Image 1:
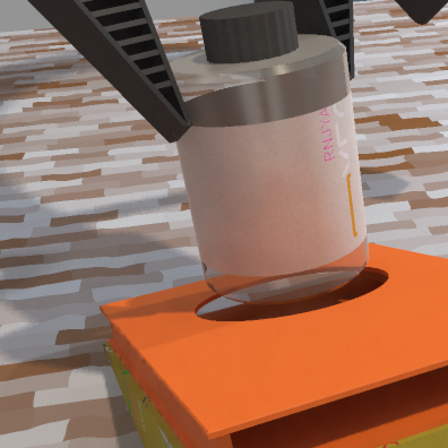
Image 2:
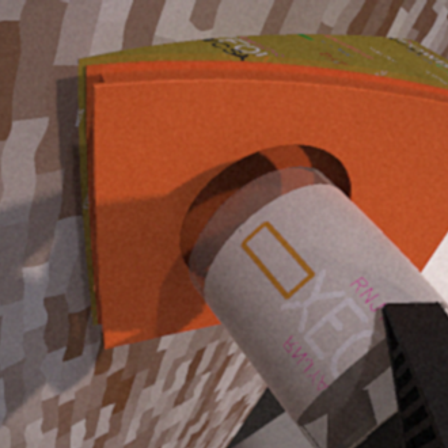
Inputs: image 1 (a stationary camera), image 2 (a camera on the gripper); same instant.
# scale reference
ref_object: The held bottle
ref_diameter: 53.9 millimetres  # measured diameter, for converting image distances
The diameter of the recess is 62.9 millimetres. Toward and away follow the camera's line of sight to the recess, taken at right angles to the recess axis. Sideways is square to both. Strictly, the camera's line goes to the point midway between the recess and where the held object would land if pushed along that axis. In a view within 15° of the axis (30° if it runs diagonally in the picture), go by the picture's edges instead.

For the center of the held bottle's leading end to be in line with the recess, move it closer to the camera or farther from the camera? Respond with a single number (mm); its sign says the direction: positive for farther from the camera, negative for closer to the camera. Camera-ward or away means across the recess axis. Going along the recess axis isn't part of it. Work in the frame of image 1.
-7.6

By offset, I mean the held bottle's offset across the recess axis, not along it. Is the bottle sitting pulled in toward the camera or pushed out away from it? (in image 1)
Pushed out away from the camera, 7.6 mm.

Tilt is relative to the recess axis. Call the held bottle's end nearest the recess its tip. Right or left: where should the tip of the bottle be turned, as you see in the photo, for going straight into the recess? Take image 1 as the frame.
right

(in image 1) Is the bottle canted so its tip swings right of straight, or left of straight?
Left

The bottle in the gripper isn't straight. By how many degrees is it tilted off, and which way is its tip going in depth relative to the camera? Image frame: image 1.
13°, tip away from the camera

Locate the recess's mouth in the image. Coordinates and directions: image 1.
(291, 291)

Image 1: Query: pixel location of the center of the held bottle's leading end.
(287, 269)

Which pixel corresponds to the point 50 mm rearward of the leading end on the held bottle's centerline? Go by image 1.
(263, 118)

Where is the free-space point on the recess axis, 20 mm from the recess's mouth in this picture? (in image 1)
(279, 230)

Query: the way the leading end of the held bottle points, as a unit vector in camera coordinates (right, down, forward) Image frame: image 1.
[0.13, 0.88, 0.45]

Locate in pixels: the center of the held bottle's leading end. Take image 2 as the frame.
(259, 231)

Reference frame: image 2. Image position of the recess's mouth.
(270, 223)

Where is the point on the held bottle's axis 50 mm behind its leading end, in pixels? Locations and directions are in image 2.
(362, 351)

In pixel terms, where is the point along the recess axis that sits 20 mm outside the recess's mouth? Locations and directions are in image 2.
(296, 265)

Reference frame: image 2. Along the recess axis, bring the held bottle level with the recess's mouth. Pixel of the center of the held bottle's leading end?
(252, 219)

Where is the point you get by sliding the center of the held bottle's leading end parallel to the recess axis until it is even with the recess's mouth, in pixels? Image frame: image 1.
(291, 286)

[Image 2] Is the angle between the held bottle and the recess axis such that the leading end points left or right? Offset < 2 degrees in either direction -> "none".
Left

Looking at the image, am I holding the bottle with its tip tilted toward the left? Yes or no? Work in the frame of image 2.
Yes
